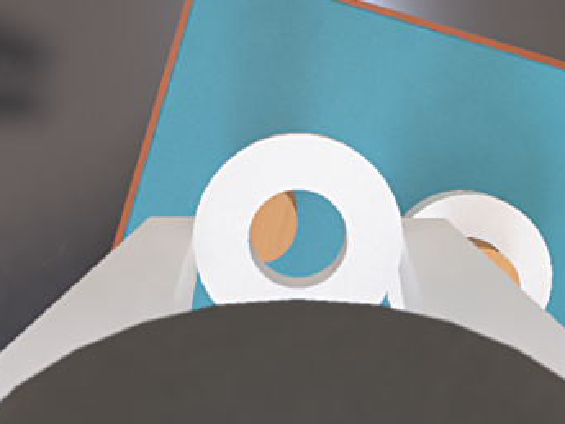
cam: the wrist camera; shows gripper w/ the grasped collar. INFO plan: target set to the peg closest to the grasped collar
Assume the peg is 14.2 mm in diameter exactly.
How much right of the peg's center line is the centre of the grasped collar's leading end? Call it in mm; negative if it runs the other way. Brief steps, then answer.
Leading end at (298, 230), peg at (255, 222)
Gap along the axis ≈ 14.3 mm
Pushed straight on, it lands at (298, 217)
Its miss has a component of 42.4 px right
Scale that way ≈ 5.83 px/mm
Offset = 42.4 / 5.83 = 7.3 mm
Answer: 7.3

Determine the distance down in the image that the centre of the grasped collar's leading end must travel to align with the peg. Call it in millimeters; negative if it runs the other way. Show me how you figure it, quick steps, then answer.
Leading end at (298, 230), peg at (255, 222)
Gap along the axis ≈ 14.3 mm
Pushed straight on, it lands at (298, 217)
Its miss has a component of 4.9 px up in the image
Scale that way ≈ 5.8 px/mm
Offset = 4.9 / 5.8 = 0.8 mm
Answer: 0.8

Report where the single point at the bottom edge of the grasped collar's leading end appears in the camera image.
(298, 327)

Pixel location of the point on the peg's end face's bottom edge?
(255, 263)

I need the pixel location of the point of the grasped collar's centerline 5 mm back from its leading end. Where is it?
(298, 235)

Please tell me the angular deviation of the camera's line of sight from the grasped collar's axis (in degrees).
9°

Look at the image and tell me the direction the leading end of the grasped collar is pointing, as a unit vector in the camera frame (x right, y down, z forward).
[-0.02, -0.03, 1.00]

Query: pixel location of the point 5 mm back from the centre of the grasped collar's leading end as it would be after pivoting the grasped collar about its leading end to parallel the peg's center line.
(298, 235)
